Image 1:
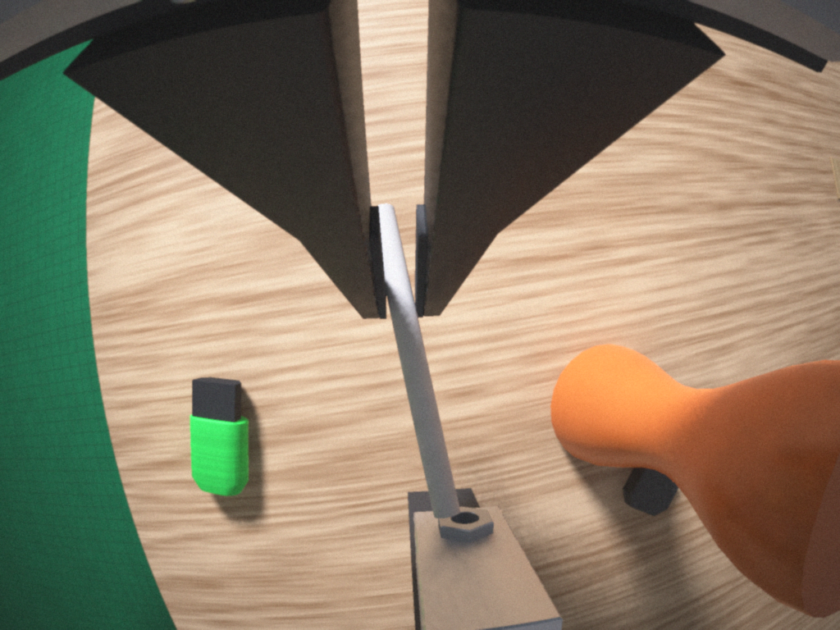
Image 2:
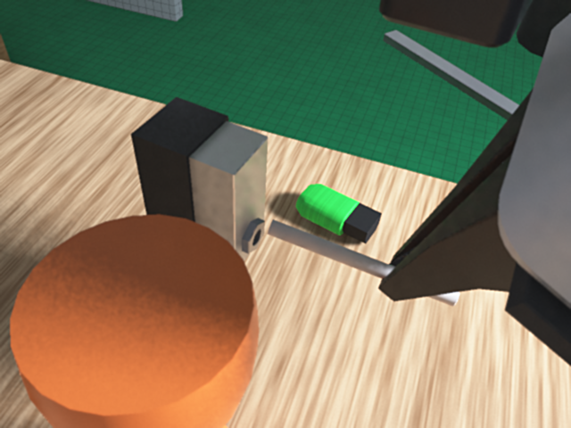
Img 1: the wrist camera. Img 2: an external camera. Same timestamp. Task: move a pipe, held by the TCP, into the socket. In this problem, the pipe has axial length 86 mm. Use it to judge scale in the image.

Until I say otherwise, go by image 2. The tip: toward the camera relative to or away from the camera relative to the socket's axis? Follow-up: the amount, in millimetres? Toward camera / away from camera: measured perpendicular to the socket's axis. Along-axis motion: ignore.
0 mm
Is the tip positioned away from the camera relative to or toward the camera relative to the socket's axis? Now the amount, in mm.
0 mm
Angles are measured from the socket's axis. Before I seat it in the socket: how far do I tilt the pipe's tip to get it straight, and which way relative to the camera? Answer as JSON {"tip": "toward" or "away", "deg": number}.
{"tip": "away", "deg": 13.0}
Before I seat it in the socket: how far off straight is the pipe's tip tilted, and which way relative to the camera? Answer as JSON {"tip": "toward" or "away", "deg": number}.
{"tip": "toward", "deg": 13.0}
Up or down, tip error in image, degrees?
Down 1.9°
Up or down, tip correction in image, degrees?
Up 1.9°
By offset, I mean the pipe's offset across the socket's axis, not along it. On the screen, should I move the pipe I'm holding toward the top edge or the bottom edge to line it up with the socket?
bottom
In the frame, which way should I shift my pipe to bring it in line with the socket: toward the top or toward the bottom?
bottom
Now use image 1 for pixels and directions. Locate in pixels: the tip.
(447, 513)
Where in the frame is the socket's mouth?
(465, 517)
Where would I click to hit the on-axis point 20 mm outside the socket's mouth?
(464, 450)
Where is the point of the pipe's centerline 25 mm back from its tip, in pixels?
(427, 424)
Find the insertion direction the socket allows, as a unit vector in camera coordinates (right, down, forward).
[0.04, 1.00, -0.03]
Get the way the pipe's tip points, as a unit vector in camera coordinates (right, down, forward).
[0.21, 0.96, -0.17]
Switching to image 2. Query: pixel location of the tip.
(270, 226)
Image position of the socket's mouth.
(257, 237)
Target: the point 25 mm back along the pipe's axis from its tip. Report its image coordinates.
(323, 247)
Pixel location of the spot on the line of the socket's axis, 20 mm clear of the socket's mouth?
(298, 255)
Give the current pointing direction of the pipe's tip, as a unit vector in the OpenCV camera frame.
[-0.93, -0.36, 0.05]
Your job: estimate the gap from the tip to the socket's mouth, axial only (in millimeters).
3 mm
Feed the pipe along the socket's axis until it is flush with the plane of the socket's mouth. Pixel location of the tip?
(263, 223)
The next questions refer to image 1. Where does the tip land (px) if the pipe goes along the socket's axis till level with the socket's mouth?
(447, 525)
